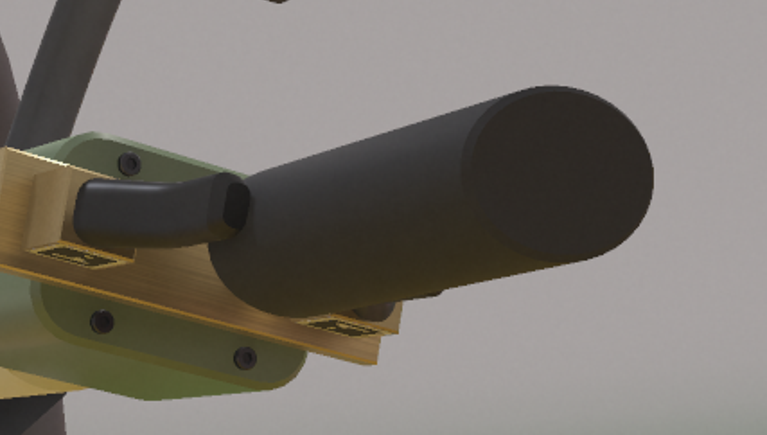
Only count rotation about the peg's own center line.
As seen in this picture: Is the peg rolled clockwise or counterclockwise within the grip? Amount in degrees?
17° counterclockwise
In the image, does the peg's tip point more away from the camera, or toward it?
Toward
